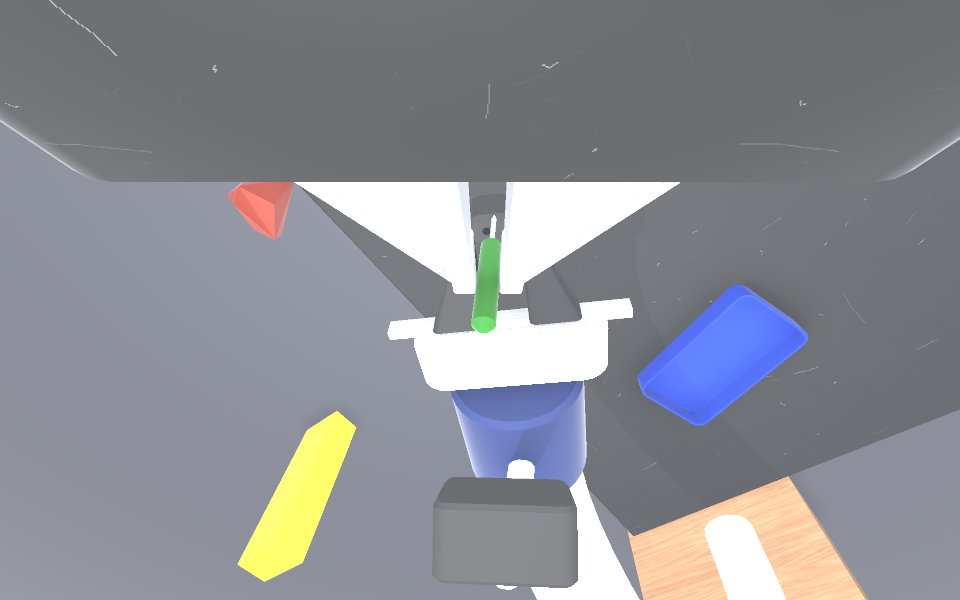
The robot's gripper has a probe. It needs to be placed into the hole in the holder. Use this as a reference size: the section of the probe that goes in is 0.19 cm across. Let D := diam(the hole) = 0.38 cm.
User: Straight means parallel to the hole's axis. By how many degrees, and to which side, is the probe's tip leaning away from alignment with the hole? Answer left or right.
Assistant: 3 degrees, right
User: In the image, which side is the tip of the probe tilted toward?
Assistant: Right
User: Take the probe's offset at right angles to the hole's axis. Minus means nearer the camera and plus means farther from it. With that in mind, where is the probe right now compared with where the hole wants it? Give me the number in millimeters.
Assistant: -9 mm
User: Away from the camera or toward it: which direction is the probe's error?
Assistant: Toward the camera.
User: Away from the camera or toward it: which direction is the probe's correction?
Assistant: Away from the camera.
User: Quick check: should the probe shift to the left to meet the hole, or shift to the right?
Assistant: It should shift to the left.
